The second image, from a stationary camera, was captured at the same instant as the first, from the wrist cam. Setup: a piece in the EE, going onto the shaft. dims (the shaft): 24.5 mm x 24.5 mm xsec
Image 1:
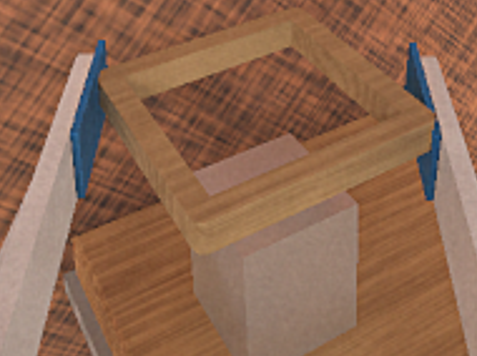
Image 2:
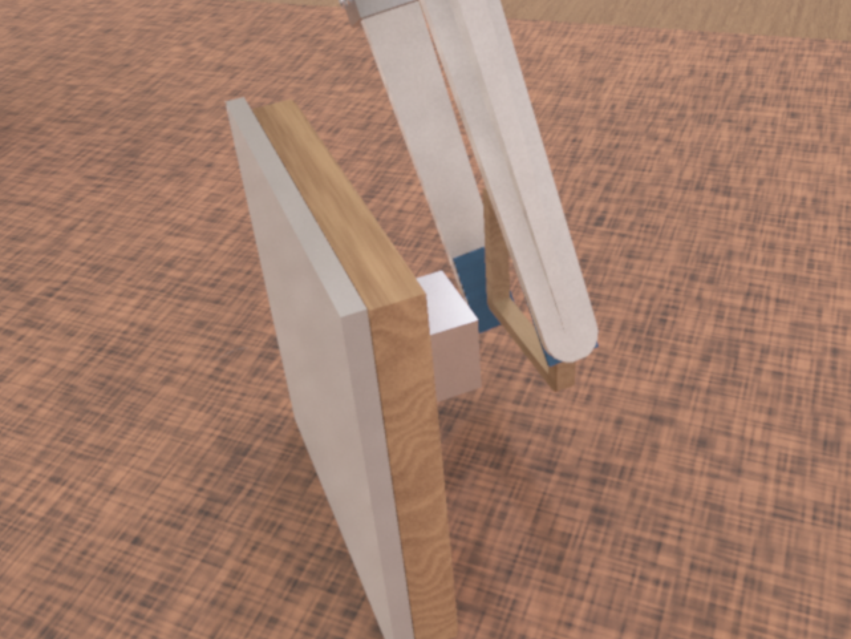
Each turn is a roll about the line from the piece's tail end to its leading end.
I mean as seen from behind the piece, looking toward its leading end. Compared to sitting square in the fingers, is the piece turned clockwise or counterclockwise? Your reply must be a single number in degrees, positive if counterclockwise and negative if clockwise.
30
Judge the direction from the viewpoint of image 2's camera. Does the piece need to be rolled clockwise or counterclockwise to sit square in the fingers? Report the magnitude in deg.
30 degrees counterclockwise
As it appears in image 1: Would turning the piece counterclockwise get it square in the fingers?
no
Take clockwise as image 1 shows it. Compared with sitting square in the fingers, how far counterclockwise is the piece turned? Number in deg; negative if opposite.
30
